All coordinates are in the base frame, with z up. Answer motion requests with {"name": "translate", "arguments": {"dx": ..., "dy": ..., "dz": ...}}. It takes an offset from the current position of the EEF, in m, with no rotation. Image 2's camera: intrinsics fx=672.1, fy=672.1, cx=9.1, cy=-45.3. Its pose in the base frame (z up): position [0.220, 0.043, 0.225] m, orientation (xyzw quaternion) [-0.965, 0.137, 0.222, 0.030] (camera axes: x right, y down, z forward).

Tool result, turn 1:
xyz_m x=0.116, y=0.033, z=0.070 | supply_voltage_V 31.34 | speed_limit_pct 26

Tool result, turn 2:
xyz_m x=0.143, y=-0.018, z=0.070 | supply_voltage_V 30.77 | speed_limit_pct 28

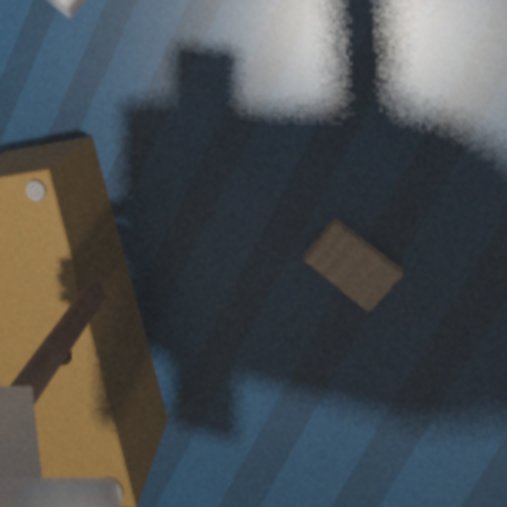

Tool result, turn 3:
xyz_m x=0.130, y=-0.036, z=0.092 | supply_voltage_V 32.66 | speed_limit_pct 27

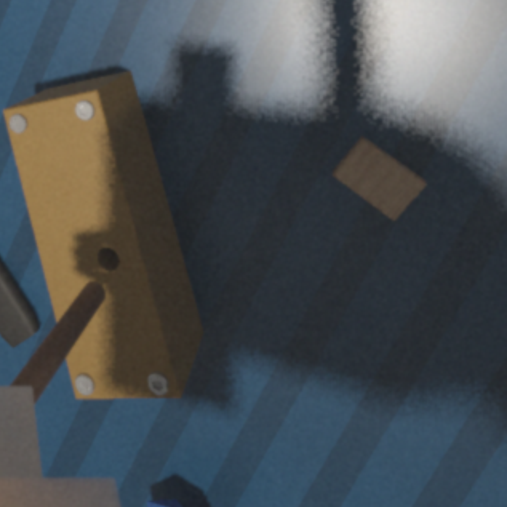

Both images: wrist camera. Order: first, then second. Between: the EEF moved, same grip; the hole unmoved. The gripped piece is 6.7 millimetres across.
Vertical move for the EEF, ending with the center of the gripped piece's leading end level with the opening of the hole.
{"name": "translate", "arguments": {"dx": 0.000, "dy": 0.000, "dz": -0.023}}
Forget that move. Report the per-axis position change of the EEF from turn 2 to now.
x=-0.013, y=-0.018, z=0.022
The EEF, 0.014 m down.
{"name": "translate", "arguments": {"dx": 0.000, "dy": 0.000, "dz": -0.014}}
